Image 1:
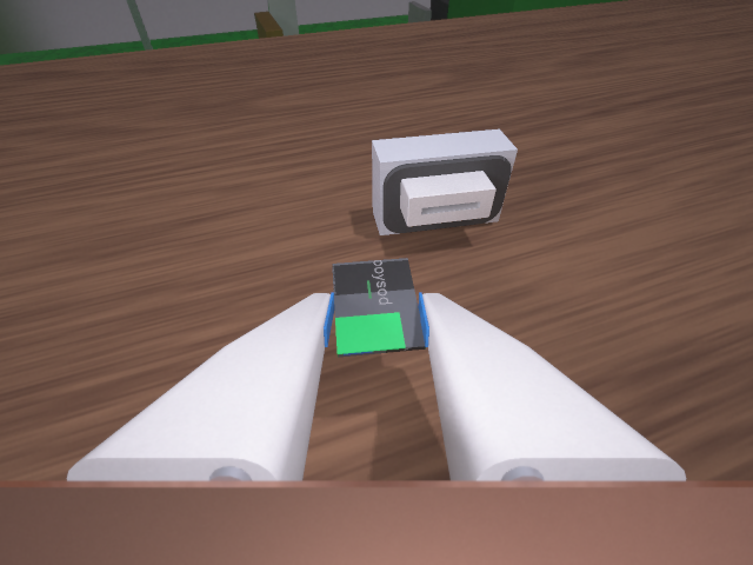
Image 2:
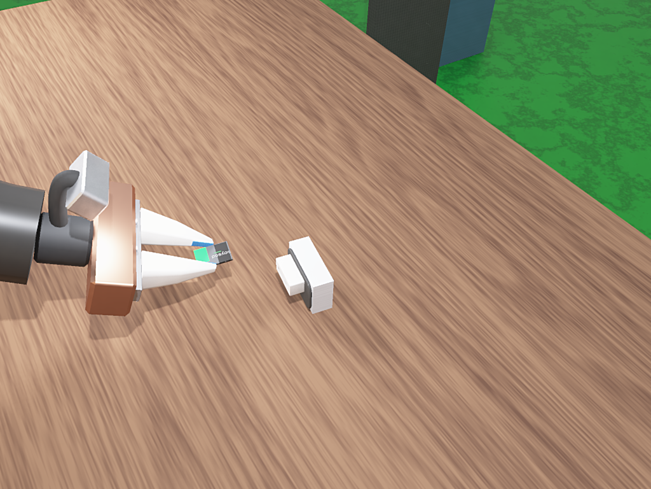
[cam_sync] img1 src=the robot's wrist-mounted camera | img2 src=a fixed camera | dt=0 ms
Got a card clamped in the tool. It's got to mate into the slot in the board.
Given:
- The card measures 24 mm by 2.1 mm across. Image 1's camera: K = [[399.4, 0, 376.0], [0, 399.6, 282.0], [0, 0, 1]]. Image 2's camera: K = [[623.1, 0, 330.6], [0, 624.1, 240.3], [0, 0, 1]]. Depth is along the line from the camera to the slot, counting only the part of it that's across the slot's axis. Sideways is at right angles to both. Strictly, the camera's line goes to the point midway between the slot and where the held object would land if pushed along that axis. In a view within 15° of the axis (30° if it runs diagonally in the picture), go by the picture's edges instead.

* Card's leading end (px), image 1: (370, 262)
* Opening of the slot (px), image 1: (451, 208)
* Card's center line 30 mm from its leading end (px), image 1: (381, 345)
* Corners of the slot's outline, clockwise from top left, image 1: (421, 208), (480, 201), (479, 208), (421, 214)
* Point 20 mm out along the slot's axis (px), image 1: (467, 238)
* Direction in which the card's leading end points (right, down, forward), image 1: [-0.11, -0.78, 0.62]
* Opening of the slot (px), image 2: (282, 277)
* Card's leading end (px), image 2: (229, 250)
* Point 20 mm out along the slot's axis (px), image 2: (262, 283)
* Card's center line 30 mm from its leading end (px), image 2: (198, 259)
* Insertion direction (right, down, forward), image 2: [0.92, -0.26, 0.30]
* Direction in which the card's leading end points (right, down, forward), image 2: [0.94, -0.28, 0.18]
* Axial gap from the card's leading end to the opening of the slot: 37.3 mm
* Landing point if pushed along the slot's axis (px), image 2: (268, 240)
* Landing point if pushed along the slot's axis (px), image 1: (353, 197)
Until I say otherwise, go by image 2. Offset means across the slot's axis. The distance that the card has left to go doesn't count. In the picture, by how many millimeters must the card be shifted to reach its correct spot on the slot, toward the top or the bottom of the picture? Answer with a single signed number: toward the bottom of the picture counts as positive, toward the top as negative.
+36.9 mm
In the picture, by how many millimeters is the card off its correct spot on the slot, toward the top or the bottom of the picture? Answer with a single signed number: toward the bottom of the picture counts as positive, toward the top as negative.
-36.9 mm
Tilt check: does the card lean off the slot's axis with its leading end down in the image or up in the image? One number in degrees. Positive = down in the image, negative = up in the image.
-1
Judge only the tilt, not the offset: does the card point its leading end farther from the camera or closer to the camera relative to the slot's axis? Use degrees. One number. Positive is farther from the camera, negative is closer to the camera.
-7
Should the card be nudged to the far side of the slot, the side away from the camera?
No
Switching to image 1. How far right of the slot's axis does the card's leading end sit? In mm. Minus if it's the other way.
-34.0
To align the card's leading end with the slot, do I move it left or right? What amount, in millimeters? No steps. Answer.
Right, 34.0 mm
